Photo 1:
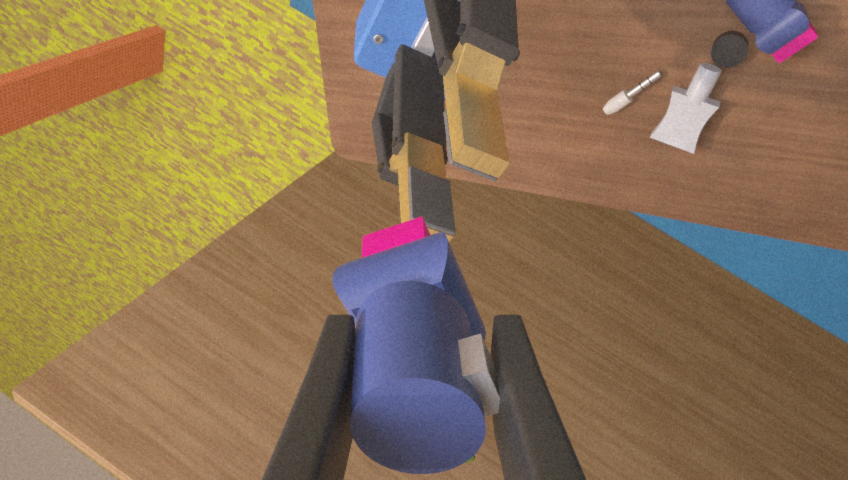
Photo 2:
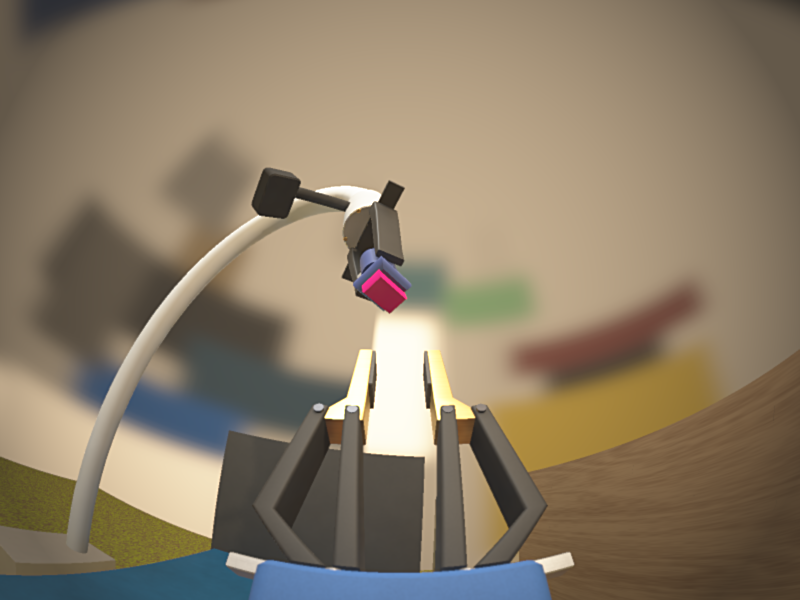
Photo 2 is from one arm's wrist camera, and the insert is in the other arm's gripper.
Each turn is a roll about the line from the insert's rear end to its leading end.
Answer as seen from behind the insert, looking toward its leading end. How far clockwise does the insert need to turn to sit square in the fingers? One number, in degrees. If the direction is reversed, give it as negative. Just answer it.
20.0
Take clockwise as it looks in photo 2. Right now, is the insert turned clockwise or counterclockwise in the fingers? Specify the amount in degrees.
Clockwise, 20.0 degrees
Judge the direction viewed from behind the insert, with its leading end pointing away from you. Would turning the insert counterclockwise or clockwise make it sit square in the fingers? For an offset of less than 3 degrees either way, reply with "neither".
Clockwise
